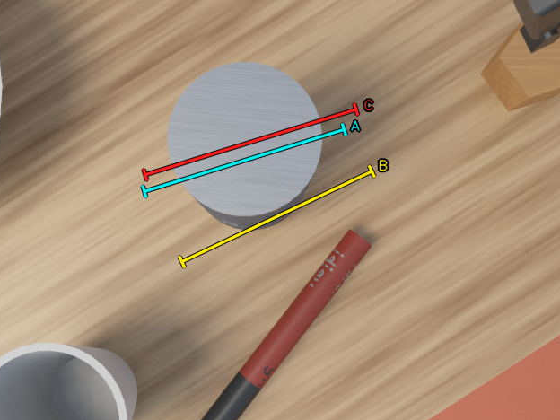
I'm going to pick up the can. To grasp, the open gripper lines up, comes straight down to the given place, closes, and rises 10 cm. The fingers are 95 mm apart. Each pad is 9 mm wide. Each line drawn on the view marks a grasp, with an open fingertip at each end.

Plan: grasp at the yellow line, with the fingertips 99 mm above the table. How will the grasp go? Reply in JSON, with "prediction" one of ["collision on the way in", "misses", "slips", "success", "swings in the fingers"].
{"prediction": "slips"}
